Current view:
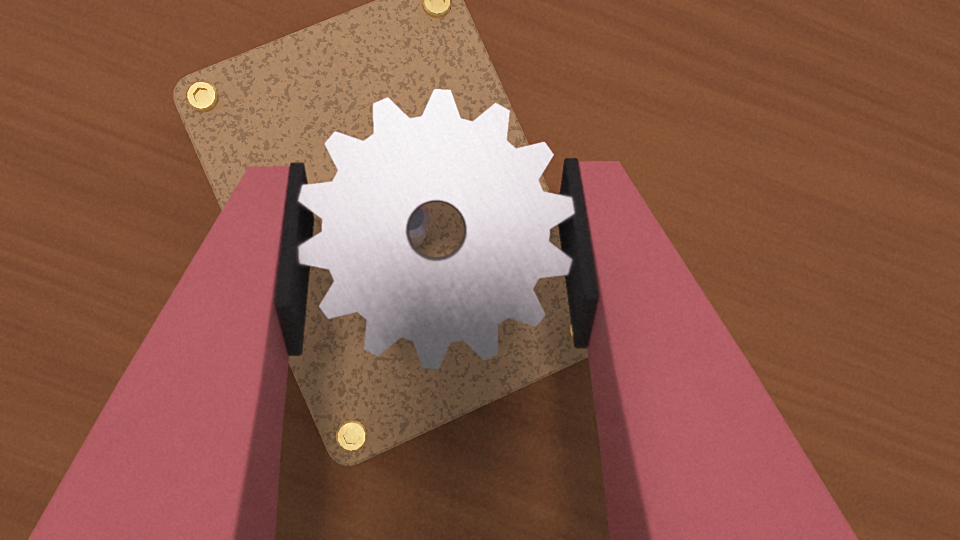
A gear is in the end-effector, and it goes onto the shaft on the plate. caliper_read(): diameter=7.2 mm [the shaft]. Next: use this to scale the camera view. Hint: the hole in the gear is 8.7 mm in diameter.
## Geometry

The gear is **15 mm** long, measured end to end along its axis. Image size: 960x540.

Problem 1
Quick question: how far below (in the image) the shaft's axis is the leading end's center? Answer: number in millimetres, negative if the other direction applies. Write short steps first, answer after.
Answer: Leading end at (436, 229), shaft at (409, 216)
Gap along the axis ≈ 13.1 mm
Pushed straight on, it lands at (432, 238)
Its miss has a component of 22.1 px down in the image
Scale that way ≈ 5.79 px/mm
Offset = 22.1 / 5.79 = 3.8 mm
Final answer: 3.8

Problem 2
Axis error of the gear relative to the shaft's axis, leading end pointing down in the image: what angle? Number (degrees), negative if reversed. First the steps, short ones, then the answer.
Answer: Leading end at (436, 229)
10 mm back along its center line: (436, 230)
If it were straight, that would be at (440, 221)
The difference has a component of 9.0 px down in the image
At about 6.79 px/mm, that's 9.0 / 6.79 = 1.3 mm
Its top leans asin(1.3 / 10) = 7° that way, so its leading end points up in the image
Final answer: -7

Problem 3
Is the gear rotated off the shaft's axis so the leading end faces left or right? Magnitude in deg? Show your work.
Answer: Leading end at (436, 229)
10 mm back along its center line: (436, 230)
If it were straight, that would be at (440, 221)
The difference has a component of 3.6 px left
At about 6.84 px/mm, that's 3.6 / 6.84 = 0.5 mm
Its top leans asin(0.5 / 10) = 3° that way, so its leading end points right
Final answer: right, 3°

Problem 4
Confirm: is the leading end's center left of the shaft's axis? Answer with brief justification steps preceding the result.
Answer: Leading end at (436, 229), shaft at (409, 216)
Gap along the axis ≈ 13.1 mm
Pushed straight on, it lands at (432, 238)
Its miss has a component of 23.1 px right
Scale that way ≈ 5.84 px/mm
Offset = 23.1 / 5.84 = 4.0 mm
Final answer: no
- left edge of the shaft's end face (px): (395, 216)
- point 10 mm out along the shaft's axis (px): (411, 207)
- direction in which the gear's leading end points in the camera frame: [-0.05, -0.05, 1.00]
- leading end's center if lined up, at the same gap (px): (411, 204)
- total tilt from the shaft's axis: 8°
